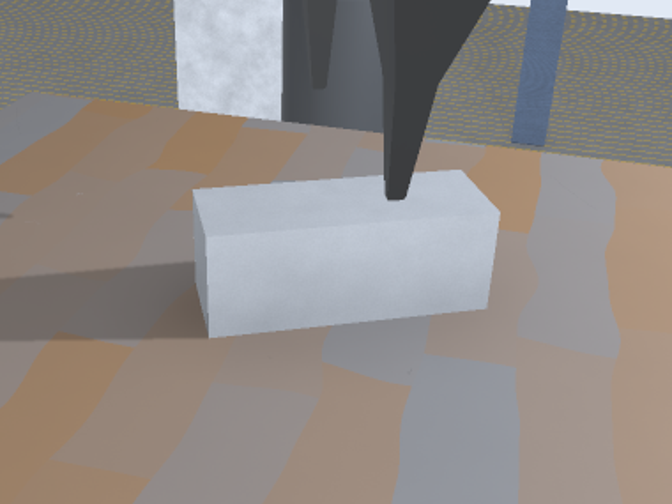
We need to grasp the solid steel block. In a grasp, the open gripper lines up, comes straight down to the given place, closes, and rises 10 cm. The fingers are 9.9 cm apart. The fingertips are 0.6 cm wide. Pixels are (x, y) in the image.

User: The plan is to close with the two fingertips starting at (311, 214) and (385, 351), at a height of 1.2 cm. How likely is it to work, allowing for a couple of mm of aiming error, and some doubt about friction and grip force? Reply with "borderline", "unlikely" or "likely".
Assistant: likely
